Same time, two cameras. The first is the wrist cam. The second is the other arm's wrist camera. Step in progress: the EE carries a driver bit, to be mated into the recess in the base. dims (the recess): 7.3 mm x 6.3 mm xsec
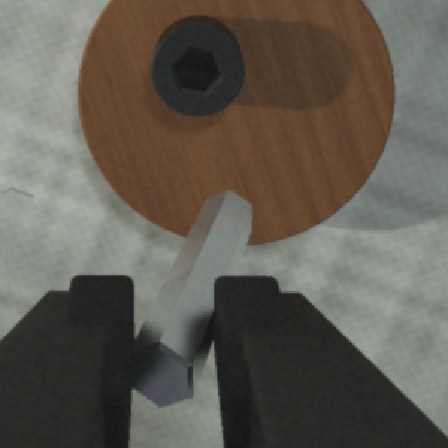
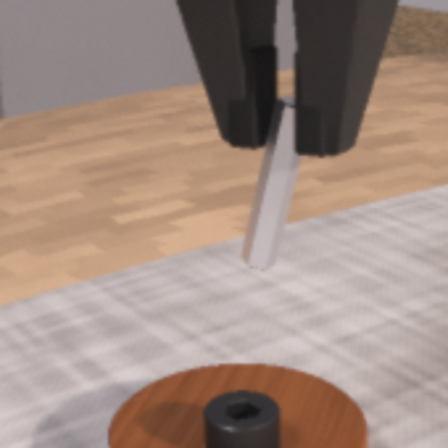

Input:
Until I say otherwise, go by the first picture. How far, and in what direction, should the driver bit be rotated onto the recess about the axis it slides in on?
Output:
18.4 degrees counterclockwise

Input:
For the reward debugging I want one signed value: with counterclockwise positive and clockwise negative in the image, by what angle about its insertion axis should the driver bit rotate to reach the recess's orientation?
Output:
18.4°

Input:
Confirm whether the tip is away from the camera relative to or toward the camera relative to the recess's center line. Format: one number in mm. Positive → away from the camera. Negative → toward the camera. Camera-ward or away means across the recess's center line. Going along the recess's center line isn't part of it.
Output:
13

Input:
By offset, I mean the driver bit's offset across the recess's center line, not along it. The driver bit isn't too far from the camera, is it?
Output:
Yes, it is.

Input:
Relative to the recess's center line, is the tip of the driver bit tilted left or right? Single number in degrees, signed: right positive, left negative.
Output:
12.9

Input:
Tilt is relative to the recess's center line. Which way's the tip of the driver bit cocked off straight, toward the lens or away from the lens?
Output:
Toward
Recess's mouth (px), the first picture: (197, 71)
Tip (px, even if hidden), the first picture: (229, 212)
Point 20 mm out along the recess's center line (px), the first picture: (196, 107)
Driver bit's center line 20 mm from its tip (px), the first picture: (193, 297)
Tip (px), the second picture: (257, 262)
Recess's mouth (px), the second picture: (241, 408)
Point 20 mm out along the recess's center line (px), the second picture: (239, 314)
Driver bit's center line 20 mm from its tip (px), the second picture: (279, 168)
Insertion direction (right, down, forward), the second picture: [-0.02, 0.85, 0.52]
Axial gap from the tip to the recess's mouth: 25 mm
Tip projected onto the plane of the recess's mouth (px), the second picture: (258, 376)
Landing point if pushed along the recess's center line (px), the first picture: (223, 147)

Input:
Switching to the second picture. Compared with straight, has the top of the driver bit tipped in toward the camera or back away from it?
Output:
It has tipped 5.2 degrees in toward the camera.
